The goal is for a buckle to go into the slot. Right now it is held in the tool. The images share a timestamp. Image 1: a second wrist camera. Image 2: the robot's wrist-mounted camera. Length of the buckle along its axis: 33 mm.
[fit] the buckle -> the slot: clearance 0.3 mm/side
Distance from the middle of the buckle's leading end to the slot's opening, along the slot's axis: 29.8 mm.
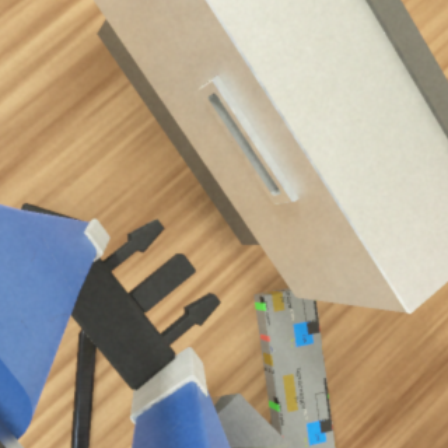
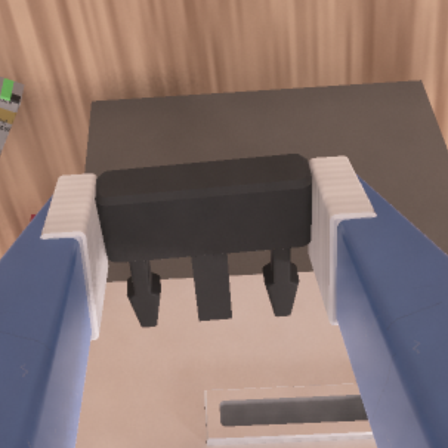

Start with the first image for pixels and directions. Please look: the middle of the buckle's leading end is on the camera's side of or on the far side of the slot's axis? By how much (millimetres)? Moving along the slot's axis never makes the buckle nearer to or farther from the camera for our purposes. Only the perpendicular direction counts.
6 mm to the far side
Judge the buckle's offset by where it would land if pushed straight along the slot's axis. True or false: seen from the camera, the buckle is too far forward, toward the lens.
False
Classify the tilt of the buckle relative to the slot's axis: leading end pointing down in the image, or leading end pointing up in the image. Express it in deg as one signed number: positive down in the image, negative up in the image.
-1
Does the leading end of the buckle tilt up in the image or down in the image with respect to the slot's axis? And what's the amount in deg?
1° up
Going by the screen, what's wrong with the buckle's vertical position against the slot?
It's low
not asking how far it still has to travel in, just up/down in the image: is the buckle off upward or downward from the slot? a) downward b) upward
a
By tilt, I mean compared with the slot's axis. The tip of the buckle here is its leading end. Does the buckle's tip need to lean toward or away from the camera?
It needs to lean away from the camera.
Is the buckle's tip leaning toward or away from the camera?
It's leaning toward the camera.
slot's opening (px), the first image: (244, 145)
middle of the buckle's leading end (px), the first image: (187, 261)
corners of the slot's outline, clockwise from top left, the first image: (206, 97), (214, 92), (282, 193), (272, 195)
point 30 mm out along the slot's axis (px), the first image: (156, 212)
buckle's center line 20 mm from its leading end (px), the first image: (129, 309)
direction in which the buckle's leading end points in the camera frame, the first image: [0.77, -0.63, 0.13]
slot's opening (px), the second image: (295, 410)
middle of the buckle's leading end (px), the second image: (214, 310)
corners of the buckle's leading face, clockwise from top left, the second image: (140, 304), (287, 292), (291, 315), (140, 327)
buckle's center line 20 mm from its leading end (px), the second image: (207, 232)
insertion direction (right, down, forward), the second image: [0.08, 0.71, 0.70]
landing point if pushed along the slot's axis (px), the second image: (219, 399)
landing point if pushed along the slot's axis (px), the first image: (271, 195)
